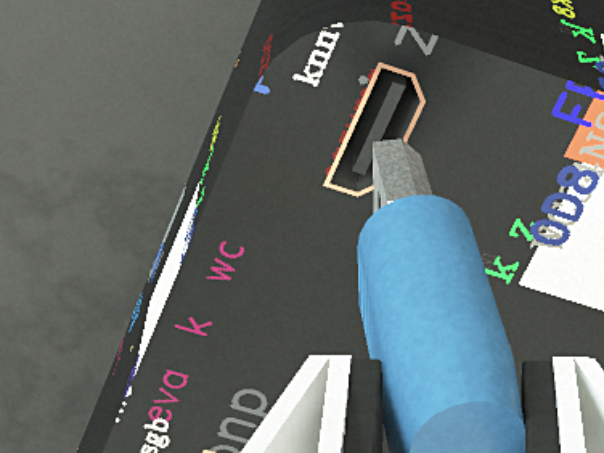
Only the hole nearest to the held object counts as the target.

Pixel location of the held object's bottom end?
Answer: x=396, y=198
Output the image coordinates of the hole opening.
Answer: x=378, y=133
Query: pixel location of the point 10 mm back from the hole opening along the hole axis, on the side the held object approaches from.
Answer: x=378, y=196
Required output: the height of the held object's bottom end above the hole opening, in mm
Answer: 8.5 mm
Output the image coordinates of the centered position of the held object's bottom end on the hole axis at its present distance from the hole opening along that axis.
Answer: x=378, y=186
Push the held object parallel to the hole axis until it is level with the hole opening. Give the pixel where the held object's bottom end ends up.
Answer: x=396, y=146
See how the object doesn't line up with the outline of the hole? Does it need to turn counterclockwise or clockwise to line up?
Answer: clockwise
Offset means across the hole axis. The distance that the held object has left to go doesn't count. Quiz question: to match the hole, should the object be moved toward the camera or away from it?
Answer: Toward it
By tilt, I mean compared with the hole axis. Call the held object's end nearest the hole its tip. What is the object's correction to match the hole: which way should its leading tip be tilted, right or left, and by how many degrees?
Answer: Right, 9 degrees
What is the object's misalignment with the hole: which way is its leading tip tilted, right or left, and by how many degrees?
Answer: Left, 9 degrees
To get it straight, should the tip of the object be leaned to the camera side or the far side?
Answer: Lean it 2° to the far side.
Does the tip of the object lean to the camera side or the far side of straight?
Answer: It leans to the camera side, by 2°.
